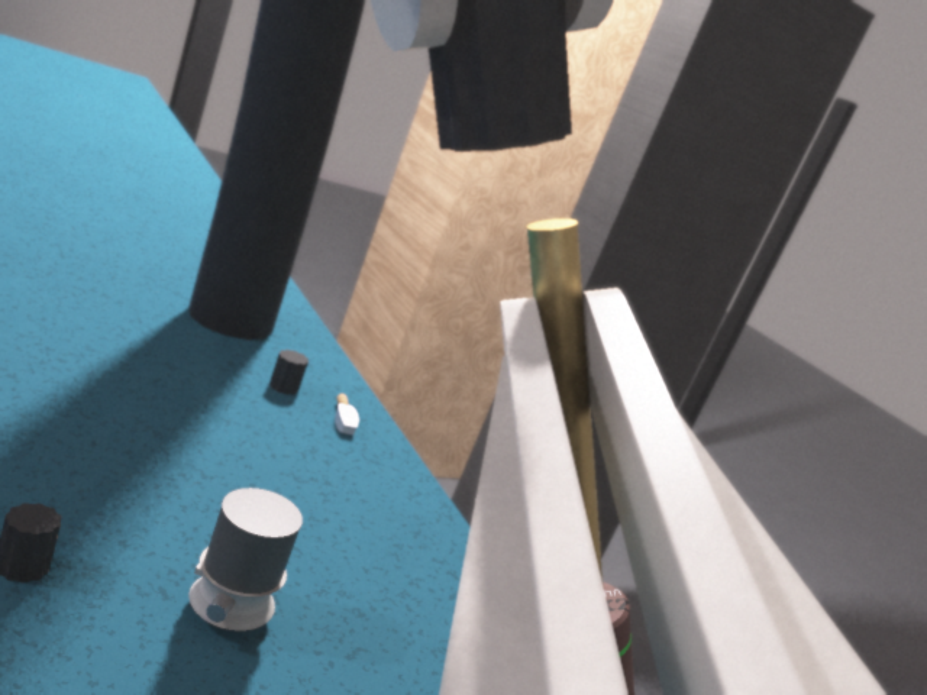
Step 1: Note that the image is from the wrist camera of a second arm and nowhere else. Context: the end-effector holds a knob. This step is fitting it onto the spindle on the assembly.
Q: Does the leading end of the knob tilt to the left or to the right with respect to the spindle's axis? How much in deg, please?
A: 0°

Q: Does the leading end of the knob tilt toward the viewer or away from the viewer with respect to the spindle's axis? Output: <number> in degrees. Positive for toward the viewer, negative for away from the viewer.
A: -2

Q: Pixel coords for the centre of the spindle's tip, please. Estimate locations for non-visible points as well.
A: [552, 224]

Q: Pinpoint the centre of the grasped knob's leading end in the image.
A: [505, 140]

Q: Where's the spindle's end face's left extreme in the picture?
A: [526, 226]

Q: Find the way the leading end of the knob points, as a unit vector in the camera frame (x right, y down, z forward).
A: [0.11, 0.93, 0.35]

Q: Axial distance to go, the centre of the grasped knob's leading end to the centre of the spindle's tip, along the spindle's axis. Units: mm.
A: 11.6 mm

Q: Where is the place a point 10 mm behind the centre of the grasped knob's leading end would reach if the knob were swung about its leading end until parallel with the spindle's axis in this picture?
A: [498, 62]

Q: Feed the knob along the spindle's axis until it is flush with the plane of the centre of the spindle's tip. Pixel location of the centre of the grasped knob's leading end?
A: [513, 225]

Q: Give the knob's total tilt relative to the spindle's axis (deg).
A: 3
